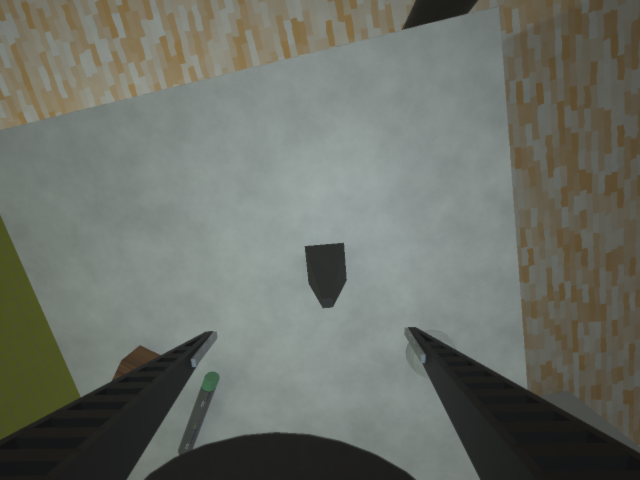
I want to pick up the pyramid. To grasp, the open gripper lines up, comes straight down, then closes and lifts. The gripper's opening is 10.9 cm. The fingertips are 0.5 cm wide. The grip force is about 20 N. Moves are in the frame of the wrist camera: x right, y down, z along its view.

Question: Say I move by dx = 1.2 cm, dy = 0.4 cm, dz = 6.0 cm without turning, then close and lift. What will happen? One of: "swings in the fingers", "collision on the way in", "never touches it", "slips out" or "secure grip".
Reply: never touches it
